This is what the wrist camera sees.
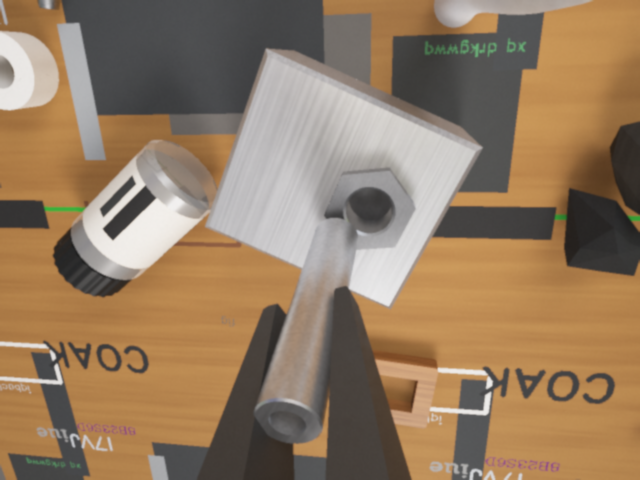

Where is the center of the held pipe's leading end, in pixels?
x=336, y=237
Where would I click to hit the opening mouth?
x=369, y=212
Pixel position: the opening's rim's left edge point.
x=346, y=207
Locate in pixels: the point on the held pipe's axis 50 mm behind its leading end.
x=301, y=369
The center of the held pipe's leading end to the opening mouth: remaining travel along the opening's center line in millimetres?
2.6 mm
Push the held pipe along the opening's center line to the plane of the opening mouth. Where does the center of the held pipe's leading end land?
x=337, y=233
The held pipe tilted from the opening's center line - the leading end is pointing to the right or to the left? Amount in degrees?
0°
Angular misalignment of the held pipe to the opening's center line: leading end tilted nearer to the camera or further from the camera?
Nearer
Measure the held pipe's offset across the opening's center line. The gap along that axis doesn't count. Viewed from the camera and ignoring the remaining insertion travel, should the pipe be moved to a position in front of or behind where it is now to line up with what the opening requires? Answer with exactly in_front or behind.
in_front
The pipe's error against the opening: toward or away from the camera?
Away
